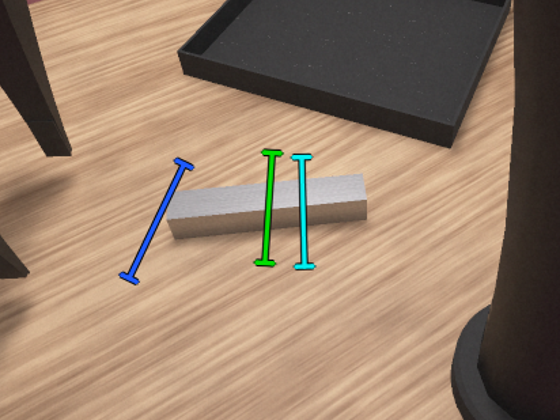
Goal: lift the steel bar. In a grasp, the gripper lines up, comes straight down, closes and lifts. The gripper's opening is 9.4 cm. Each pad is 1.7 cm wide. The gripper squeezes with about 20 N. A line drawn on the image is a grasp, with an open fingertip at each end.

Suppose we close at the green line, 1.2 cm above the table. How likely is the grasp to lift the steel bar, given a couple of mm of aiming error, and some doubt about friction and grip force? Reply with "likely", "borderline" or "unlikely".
likely
